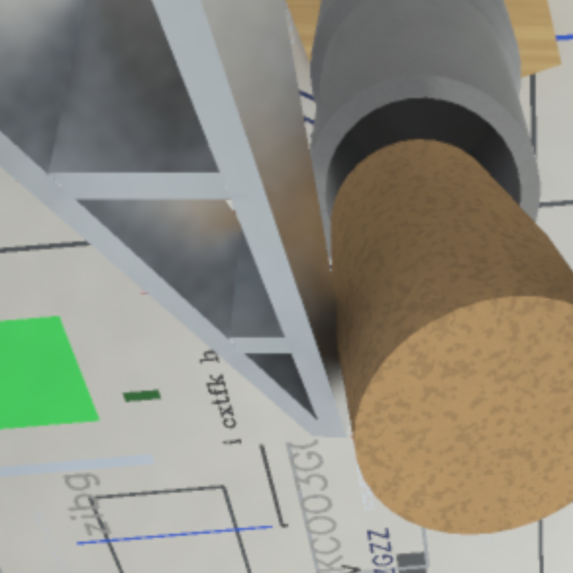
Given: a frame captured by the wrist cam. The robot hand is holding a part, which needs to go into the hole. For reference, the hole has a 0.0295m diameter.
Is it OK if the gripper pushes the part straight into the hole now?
No. Tilt the part's back end 10° to the left, pivoting on its tip. Shift the part 1.2 mm to the right and 3.3 mm further from the camera. Then push it straight in.

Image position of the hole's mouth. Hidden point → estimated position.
(423, 198)

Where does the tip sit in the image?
(416, 225)

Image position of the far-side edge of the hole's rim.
(428, 286)

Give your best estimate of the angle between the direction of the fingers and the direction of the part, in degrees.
67

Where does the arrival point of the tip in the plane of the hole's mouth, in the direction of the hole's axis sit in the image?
(414, 177)
